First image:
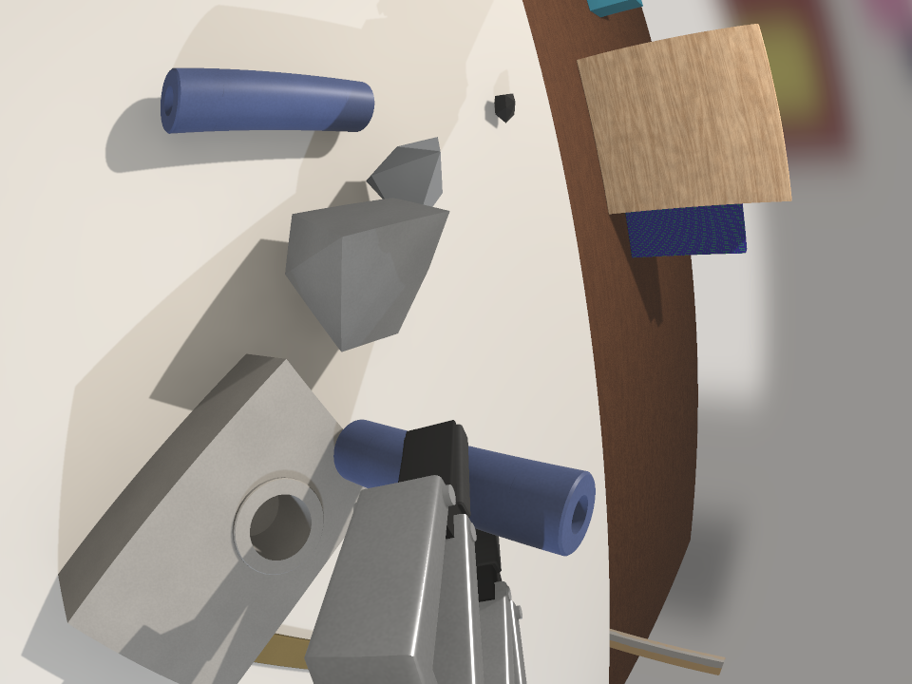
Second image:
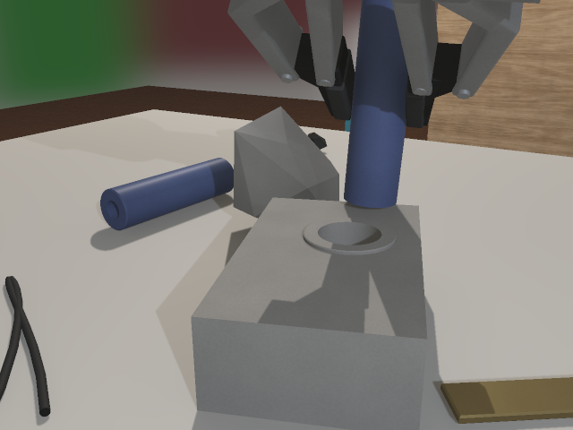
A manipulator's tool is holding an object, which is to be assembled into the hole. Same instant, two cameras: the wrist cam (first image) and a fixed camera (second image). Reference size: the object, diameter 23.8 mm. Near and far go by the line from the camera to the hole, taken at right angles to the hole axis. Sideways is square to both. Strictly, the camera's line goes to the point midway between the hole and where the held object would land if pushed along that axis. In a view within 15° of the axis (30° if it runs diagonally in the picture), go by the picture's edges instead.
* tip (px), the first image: [358, 450]
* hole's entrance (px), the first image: [281, 528]
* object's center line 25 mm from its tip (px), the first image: [407, 466]
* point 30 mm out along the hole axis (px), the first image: [332, 561]
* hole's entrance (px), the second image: [349, 232]
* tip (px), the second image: [369, 199]
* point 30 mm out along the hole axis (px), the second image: [352, 157]
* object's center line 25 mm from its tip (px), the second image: [375, 144]
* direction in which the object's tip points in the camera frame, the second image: [-0.06, 0.94, 0.33]
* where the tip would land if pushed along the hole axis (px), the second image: [369, 201]
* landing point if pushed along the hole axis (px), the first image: [357, 450]

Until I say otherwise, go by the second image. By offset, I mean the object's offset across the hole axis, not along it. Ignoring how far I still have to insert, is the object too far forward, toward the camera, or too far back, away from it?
It's too far back.

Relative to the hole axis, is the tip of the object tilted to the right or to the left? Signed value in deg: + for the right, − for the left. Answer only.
-3
